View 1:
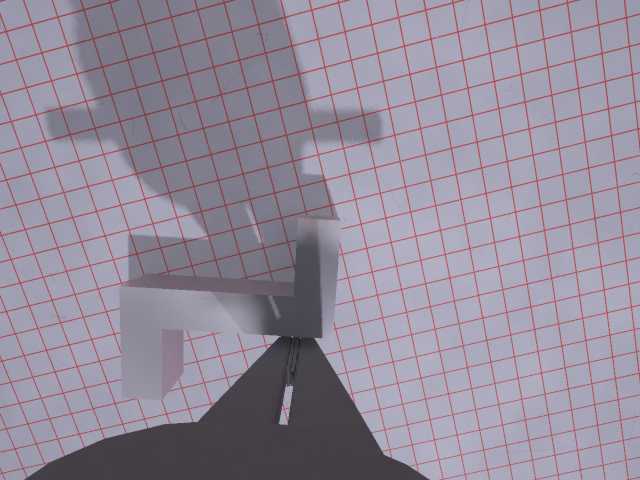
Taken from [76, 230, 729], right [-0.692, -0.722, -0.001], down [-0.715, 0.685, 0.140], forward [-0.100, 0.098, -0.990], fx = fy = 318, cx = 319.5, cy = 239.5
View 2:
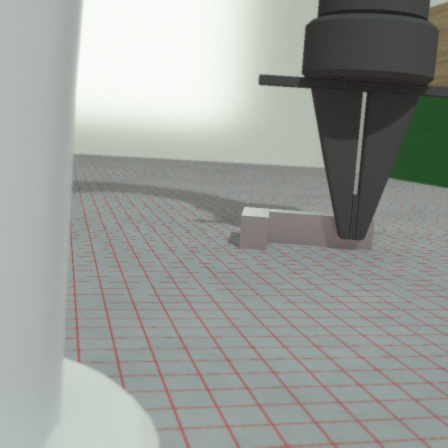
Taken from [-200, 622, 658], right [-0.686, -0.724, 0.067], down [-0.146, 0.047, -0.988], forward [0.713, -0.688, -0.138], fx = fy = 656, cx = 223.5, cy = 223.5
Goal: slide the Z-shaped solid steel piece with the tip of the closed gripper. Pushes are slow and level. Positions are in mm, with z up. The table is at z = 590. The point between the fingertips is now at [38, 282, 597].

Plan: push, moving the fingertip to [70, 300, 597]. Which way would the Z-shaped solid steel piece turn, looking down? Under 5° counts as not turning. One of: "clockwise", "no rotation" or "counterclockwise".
no rotation

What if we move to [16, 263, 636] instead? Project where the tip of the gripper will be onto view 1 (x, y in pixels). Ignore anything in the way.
[375, 405]
